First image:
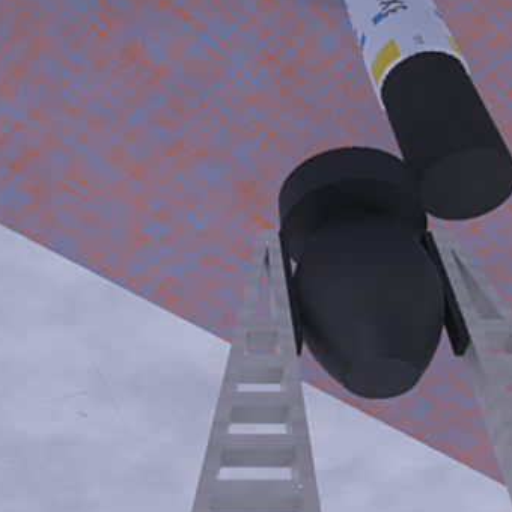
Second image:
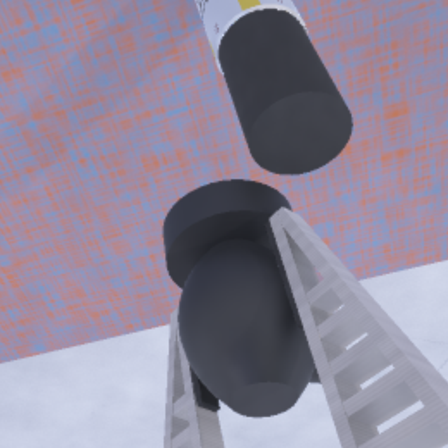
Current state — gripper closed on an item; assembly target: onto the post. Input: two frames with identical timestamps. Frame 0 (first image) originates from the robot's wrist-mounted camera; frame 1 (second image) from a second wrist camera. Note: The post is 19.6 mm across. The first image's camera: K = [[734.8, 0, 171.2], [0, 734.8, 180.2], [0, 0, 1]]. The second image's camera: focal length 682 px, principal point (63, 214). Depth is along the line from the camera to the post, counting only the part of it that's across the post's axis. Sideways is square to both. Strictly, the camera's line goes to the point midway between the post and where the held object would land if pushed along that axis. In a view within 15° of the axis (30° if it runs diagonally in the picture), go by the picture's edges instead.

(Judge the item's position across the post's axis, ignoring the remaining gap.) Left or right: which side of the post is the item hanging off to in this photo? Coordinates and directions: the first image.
left

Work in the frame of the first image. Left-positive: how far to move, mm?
-22 mm

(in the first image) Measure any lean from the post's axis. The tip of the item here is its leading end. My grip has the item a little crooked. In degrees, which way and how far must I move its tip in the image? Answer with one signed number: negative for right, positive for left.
2°

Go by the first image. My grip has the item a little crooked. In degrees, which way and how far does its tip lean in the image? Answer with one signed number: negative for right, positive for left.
-2°
